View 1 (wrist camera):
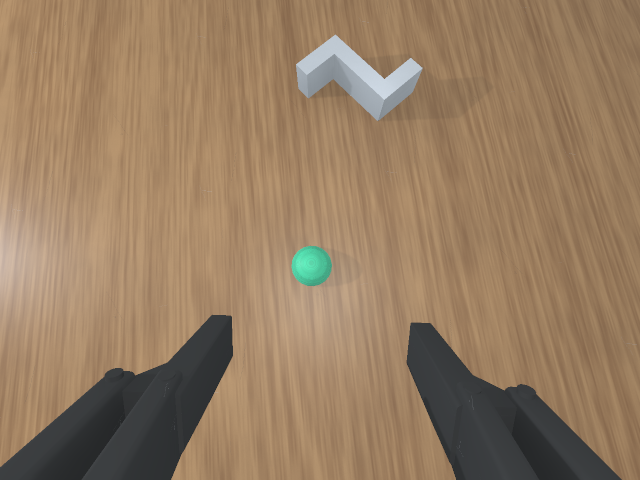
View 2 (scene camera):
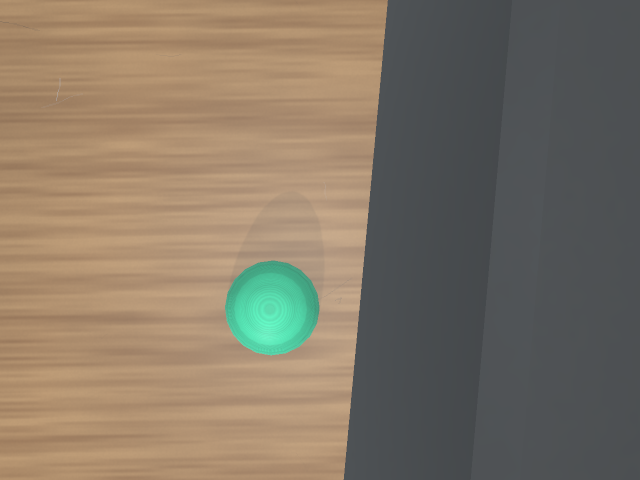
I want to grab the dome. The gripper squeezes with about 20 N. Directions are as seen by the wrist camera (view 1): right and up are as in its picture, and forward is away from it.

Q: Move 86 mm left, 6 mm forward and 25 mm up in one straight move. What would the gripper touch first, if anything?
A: Nothing

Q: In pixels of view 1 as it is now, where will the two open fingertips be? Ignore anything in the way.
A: [46, 277] and [214, 283]

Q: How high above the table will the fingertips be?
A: 114 mm
